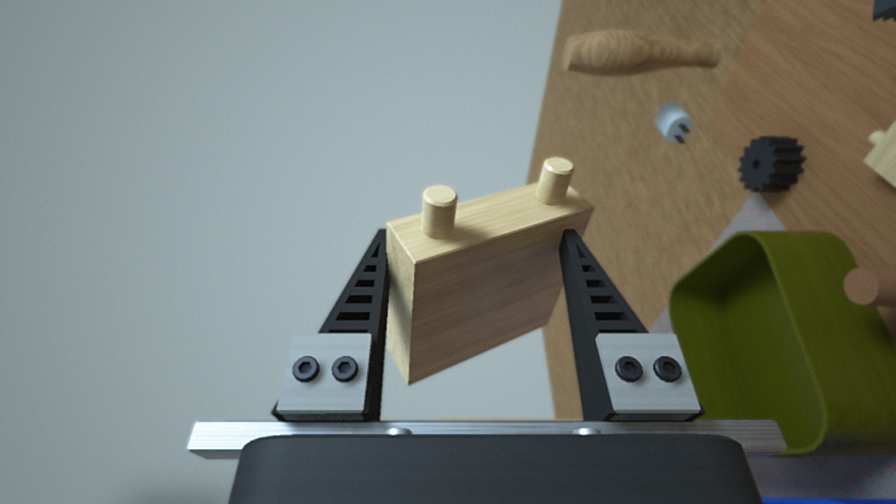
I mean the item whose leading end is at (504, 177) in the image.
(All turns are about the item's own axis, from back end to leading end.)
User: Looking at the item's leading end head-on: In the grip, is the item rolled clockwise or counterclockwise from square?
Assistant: counterclockwise
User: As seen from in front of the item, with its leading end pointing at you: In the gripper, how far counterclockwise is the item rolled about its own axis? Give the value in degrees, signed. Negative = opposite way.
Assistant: 29
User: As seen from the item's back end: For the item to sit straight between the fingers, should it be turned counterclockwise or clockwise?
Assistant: counterclockwise
